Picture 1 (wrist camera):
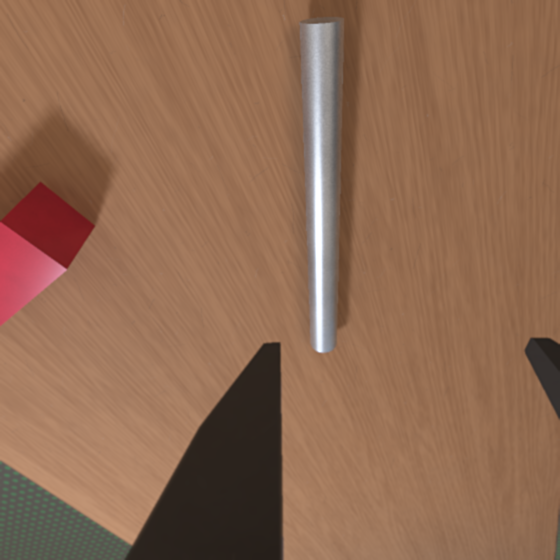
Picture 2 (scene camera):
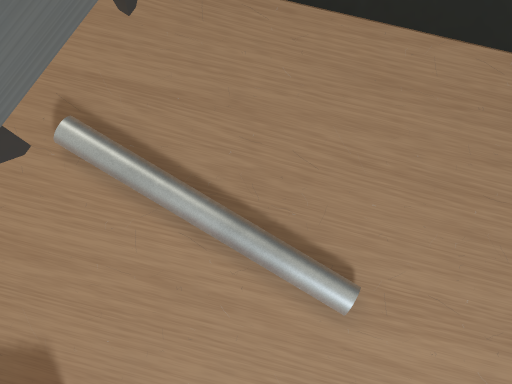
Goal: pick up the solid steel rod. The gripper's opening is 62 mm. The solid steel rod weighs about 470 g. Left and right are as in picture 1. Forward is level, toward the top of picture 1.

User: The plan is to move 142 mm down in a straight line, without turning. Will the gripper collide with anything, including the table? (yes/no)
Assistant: no
